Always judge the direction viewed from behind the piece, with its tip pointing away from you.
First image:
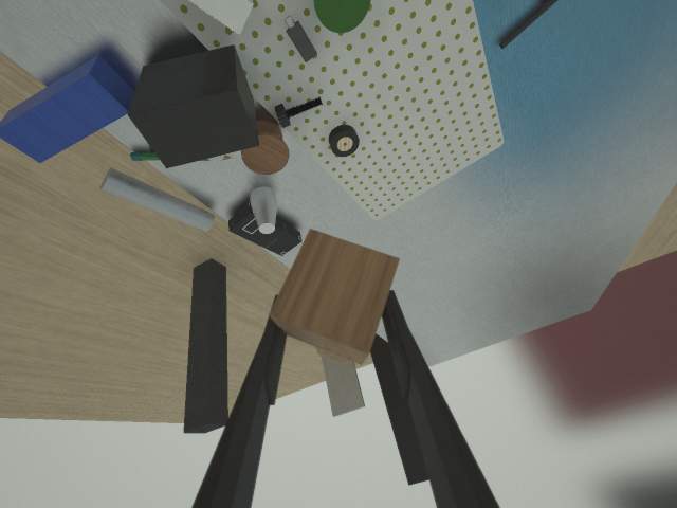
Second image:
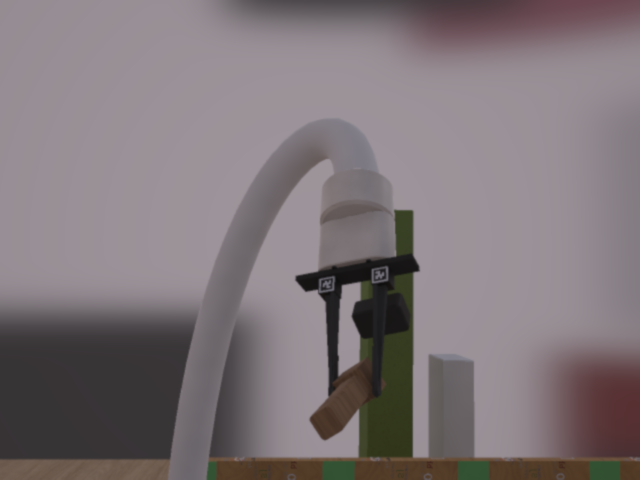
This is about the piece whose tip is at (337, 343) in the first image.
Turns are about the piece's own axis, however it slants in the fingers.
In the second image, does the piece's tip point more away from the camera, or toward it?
toward

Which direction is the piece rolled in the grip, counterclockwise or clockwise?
clockwise
